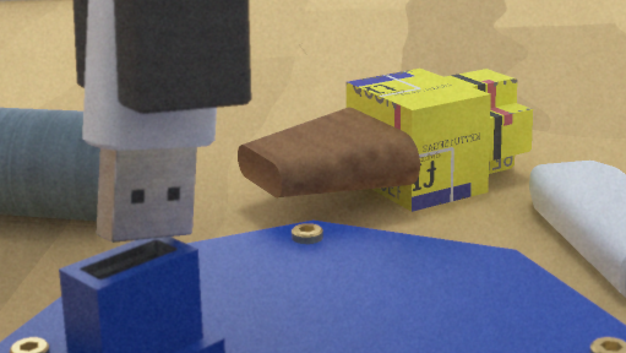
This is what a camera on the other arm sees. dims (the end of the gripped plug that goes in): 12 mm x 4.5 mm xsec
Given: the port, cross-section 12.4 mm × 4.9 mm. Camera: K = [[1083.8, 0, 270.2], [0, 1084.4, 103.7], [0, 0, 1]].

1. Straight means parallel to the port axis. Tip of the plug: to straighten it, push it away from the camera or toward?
Away
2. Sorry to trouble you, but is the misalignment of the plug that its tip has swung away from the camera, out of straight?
No
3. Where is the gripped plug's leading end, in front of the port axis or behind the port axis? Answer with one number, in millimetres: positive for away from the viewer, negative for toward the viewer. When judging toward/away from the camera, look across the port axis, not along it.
+2.7
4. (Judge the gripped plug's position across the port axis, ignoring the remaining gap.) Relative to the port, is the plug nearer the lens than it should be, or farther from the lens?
Farther
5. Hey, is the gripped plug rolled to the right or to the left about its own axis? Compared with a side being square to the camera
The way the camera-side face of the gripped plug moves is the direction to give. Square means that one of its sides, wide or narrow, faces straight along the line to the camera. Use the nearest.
Right
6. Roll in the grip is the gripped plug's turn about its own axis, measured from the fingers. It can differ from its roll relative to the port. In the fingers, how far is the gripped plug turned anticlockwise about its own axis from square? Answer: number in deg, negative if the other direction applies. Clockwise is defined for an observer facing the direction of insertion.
+12.1
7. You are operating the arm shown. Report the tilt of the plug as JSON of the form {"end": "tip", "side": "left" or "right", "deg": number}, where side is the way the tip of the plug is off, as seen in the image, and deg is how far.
{"end": "tip", "side": "left", "deg": 7.0}
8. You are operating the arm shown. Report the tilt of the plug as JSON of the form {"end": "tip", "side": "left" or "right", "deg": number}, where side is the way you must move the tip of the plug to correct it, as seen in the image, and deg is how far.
{"end": "tip", "side": "right", "deg": 7.0}
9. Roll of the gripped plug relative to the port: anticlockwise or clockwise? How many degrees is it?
7.0 degrees clockwise
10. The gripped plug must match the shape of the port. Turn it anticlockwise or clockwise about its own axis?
Anticlockwise
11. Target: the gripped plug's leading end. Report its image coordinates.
[144, 234]
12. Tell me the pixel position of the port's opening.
[129, 258]
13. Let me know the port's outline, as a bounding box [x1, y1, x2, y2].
[78, 238, 179, 280]
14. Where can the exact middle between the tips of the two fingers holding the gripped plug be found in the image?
[158, 94]
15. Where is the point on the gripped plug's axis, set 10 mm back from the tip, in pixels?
[148, 158]
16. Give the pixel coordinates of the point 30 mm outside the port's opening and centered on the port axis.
[111, 29]
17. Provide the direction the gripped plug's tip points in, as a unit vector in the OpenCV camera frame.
[-0.06, 0.99, 0.11]
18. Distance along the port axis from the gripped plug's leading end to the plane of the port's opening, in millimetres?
1.9 mm
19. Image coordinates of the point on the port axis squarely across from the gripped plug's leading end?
[128, 244]
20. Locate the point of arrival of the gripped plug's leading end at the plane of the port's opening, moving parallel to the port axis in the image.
[145, 248]
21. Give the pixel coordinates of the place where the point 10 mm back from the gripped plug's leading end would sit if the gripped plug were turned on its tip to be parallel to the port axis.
[139, 162]
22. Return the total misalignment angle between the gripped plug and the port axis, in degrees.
11.9
